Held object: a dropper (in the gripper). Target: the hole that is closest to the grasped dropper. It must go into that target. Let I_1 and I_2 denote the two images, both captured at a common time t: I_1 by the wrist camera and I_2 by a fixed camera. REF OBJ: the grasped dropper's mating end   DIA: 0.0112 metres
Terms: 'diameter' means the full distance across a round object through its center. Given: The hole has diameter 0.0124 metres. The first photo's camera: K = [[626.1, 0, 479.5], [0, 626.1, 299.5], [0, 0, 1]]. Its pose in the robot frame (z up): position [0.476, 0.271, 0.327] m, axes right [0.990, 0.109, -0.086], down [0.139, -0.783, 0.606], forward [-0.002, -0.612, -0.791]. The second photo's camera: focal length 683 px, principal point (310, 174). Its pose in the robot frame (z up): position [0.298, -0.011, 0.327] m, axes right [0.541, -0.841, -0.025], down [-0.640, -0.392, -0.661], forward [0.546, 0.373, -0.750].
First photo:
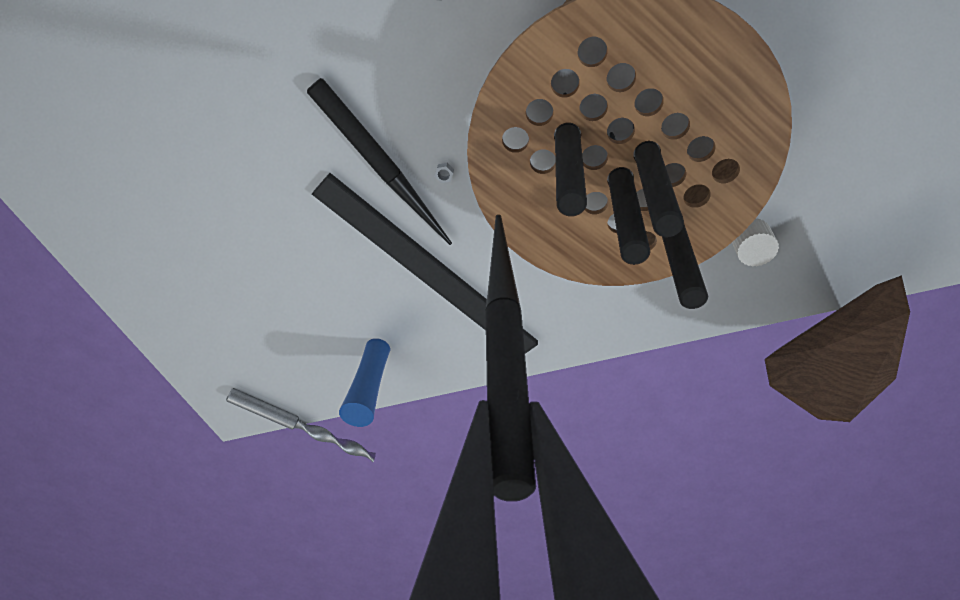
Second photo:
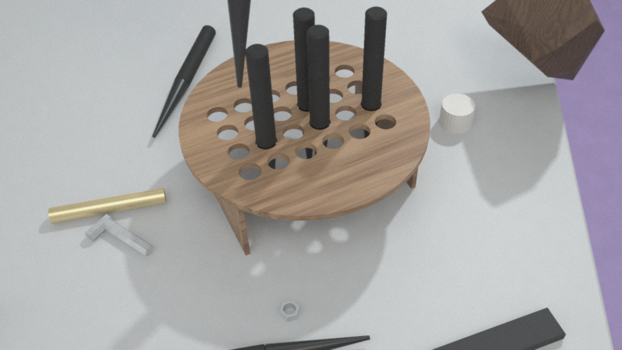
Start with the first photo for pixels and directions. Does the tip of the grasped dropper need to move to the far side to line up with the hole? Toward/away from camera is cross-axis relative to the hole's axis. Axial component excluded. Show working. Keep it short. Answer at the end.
The first photo: tip at (498, 216), hole at (515, 140)
The second photo: tip at (239, 86), hole at (250, 171)
Let g be the gap along the axis, d the offset away from the first photo's camera, and s the offset to the right in the first photo
s ≈ -3.4 mm
In the first photo it looks 28.7 mm out along the axis: 0.39 g + 0.92 d + 0.01 s = 28.7
In the second photo it looks 39.7 mm out along the axis: 0.67 g - 0.48 d + 0.57 s = 39.7
Solving: g = 64.8 mm, d = 3.7 mm
Answer: No
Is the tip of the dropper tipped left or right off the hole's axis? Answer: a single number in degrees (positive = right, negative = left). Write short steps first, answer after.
Tip at (498, 216)
50 mm back along its center line: (502, 303)
If it were straight, that would be at (488, 295)
The difference has a component of 15.2 px right
At about 3.14 px/mm, that's 15.2 / 3.14 = 4.8 mm
Its tail end leans asin(4.8 / 50) = 6° that way, so its tip points left
Answer: -6
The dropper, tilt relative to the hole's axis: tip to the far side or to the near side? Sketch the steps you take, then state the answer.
Tip at (498, 216)
50 mm back along its center line: (502, 303)
If it were straight, that would be at (488, 295)
The difference has a component of 6.5 px to the far side
At about 2.49 px/mm, that's 6.5 / 2.49 = 2.6 mm
Its tail end leans asin(2.6 / 50) = 3° that way, so its tip points to the near side
Answer: Near side
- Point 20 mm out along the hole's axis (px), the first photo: (513, 158)
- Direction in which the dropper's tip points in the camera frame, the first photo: [-0.01, -0.65, 0.76]
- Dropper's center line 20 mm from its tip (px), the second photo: (239, 50)
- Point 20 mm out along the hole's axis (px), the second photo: (246, 145)
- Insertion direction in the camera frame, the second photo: [0.02, 0.66, 0.75]
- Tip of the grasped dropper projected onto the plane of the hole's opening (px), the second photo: (252, 178)
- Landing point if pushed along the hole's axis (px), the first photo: (507, 146)
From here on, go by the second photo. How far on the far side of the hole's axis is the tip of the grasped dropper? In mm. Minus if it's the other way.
-4.9
